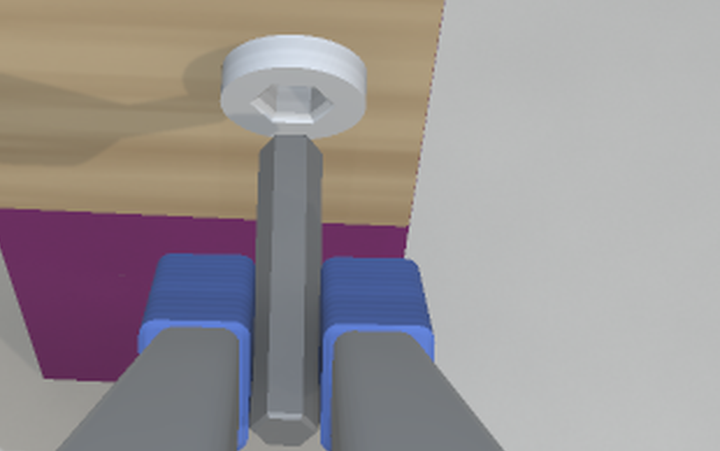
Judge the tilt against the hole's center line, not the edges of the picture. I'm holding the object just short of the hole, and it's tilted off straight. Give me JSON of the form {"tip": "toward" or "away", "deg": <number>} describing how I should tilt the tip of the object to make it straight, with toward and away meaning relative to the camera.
{"tip": "toward", "deg": 11.4}
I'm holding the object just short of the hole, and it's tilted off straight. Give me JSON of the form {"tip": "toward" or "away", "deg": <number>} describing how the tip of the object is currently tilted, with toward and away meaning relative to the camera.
{"tip": "away", "deg": 11.4}
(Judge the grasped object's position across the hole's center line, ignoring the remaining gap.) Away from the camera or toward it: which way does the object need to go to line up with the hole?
toward
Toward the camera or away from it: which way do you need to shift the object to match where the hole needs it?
Toward
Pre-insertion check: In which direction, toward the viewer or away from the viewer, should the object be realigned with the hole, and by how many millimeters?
Toward the viewer, 2.6 mm
